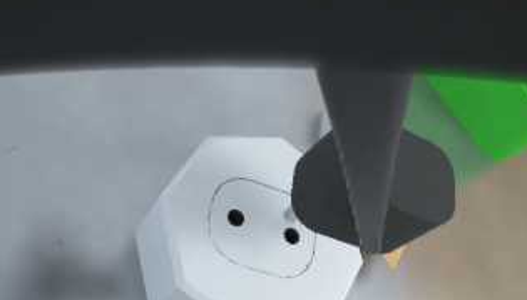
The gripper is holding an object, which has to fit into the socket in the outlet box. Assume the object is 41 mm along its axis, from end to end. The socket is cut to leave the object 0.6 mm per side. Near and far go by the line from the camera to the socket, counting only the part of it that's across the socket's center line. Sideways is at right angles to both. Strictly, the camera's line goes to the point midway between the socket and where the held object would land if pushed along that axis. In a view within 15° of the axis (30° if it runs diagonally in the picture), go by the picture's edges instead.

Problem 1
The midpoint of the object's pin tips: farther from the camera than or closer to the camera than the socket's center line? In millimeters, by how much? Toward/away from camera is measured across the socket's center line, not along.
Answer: 7.8 mm farther

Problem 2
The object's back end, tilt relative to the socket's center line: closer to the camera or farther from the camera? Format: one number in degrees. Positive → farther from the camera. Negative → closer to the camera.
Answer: 1

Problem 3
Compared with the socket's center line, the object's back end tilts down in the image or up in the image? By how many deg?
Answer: 0°

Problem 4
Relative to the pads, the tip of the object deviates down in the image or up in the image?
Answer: down

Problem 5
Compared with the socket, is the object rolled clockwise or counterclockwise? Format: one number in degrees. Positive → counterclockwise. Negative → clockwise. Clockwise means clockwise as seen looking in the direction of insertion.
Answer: 0

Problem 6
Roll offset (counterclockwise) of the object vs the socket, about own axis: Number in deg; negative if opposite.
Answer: 0
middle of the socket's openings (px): (264,227)
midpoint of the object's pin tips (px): (316,226)
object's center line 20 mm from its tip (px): (354,199)
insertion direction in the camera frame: [-0.57, 0.32, 0.75]
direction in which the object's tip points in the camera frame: [-0.58, 0.33, 0.74]
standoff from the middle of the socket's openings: 10.9 mm
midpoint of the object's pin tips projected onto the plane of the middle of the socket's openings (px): (299,238)
